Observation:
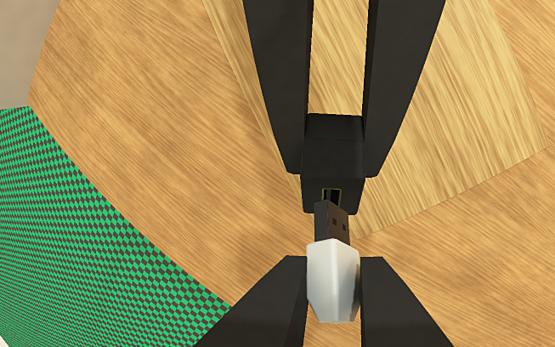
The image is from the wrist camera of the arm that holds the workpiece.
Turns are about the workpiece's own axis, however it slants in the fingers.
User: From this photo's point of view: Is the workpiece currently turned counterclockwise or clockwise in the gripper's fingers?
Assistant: Counterclockwise
